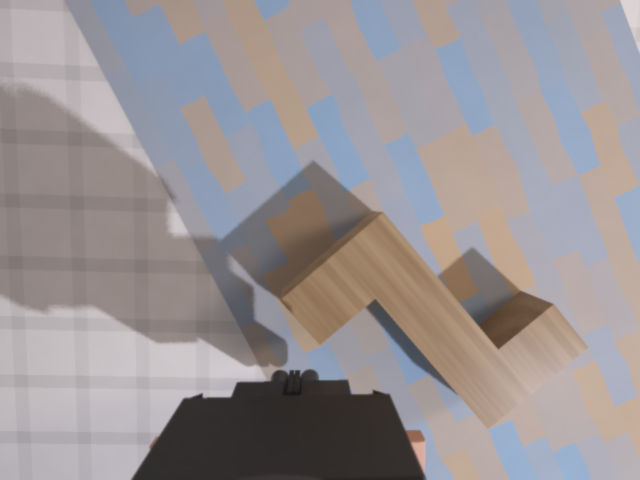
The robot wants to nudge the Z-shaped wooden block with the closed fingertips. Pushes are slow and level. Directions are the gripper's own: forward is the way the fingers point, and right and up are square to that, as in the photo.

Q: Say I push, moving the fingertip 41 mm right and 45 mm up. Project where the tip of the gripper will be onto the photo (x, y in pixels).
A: (383, 287)

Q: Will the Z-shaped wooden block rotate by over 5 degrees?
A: Yes
